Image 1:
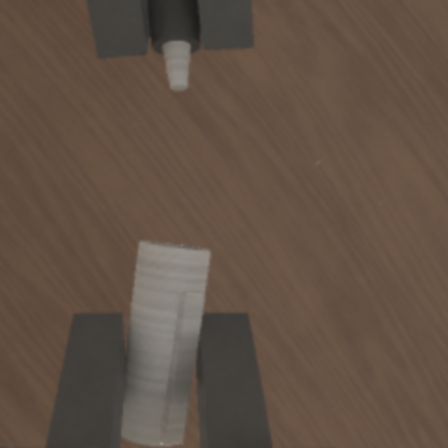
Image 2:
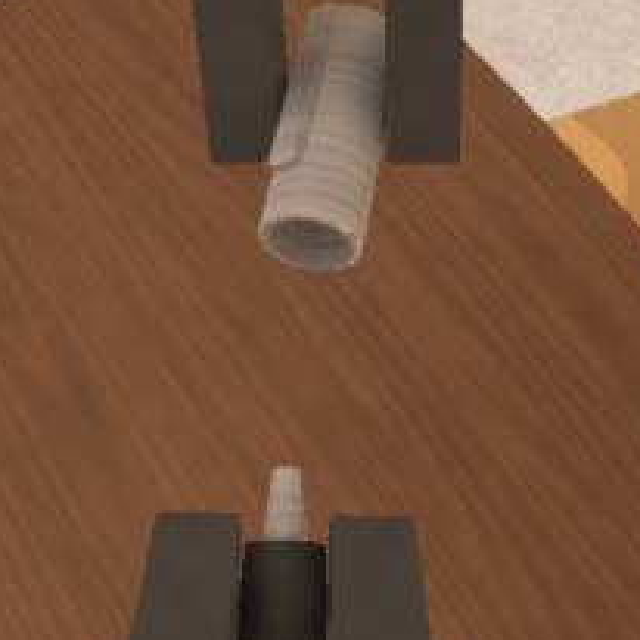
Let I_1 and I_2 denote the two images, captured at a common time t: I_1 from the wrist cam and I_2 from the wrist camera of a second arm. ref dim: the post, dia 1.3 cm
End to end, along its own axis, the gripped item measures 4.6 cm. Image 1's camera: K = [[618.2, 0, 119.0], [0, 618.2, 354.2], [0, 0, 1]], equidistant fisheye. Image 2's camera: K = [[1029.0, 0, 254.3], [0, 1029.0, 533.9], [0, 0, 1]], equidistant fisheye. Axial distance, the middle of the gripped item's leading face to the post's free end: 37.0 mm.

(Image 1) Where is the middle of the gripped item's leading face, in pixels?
(175, 245)
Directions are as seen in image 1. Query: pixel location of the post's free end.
(178, 87)
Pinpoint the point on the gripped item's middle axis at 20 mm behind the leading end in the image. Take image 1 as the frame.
(163, 330)
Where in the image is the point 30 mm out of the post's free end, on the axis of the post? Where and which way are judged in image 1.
(184, 212)
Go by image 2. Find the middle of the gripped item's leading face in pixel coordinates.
(309, 244)
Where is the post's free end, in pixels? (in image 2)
(286, 470)
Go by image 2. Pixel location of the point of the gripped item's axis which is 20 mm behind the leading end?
(331, 146)
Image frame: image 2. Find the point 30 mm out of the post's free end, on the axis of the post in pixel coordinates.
(291, 276)
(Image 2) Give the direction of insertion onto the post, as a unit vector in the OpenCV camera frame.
[-0.03, 0.99, -0.13]
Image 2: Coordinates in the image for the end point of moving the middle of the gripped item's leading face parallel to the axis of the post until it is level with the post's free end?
(305, 475)
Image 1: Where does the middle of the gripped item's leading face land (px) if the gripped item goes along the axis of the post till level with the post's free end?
(168, 93)
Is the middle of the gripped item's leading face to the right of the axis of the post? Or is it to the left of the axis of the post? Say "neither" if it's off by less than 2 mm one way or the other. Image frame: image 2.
right
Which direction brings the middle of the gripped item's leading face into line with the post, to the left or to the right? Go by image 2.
left
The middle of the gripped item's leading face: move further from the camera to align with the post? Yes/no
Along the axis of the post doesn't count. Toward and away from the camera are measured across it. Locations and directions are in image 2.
no
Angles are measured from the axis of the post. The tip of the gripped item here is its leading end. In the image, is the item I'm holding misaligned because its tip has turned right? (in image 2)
No
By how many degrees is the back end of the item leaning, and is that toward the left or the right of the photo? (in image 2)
10°, toward the right.
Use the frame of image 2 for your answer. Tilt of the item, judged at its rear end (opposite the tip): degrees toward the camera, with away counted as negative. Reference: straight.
-8°
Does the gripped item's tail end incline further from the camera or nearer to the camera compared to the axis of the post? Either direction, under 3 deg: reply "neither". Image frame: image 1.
further
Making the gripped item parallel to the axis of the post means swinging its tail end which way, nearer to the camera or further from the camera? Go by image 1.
nearer
